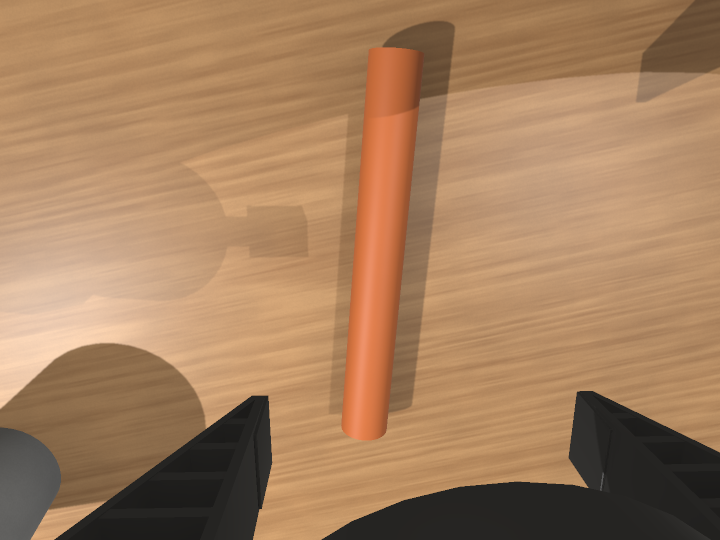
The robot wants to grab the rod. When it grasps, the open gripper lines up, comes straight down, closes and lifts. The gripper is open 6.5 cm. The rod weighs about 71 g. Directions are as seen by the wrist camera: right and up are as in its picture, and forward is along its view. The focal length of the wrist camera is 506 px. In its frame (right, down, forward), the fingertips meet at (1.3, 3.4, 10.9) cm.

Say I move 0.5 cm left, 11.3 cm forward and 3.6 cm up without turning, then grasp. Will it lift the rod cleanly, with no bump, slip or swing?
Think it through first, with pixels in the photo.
Open fingertips: (303, 265) and (451, 264)
Their height above the table: 2.8 cm
Way in: clear.
Between the pads: nothing. They close 0.4 cm short of it.
Answer: No

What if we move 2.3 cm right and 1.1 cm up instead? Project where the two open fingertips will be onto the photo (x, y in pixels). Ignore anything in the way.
(379, 375) and (680, 372)

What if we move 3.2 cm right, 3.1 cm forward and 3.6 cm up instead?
(407, 261) and (641, 259)

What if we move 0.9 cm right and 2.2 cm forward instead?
(318, 402) and (568, 398)
